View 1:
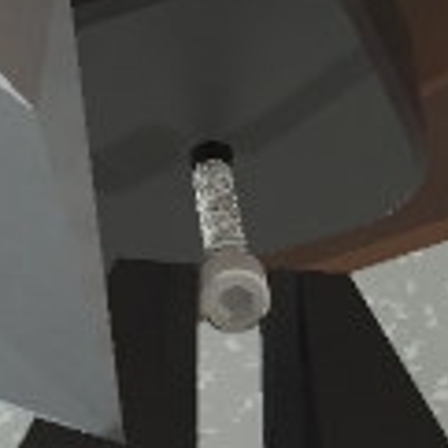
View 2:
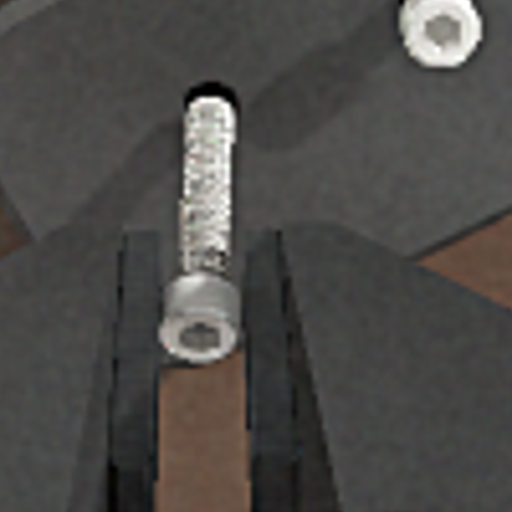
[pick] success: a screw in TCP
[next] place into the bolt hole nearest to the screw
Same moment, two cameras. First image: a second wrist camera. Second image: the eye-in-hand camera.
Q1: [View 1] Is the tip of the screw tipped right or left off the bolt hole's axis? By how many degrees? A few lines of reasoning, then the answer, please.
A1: Tip at (212, 176)
20 mm back along its center line: (235, 303)
If it were straight, that would be at (213, 389)
The difference has a component of 22.9 px right
At about 14.81 px/mm, that's 22.9 / 14.81 = 1.5 mm
Its tail end leans asin(1.5 / 20) = 4° that way, so its tip points left
=> 4° left
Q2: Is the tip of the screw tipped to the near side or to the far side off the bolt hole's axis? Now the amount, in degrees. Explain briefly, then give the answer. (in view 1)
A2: If it were straight, the screw would be seen about 45° from end-on
It's seen about 25° from end-on
Its tail end leans 45 - 25 = 20° to the near side, so its tip points to the far side
=> 20° to the far side
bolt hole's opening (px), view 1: (212, 159)
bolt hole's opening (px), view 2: (210, 107)
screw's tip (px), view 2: (210, 113)
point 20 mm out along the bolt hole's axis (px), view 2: (213, 228)
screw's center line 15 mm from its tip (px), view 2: (202, 276)
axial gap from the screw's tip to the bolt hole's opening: 1.6 mm
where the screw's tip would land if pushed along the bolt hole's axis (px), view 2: (210, 105)
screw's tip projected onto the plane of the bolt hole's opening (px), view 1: (212, 161)
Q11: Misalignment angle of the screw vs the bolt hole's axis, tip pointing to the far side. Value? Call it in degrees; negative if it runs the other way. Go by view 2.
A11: -21
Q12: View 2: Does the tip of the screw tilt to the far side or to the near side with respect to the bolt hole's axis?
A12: near side
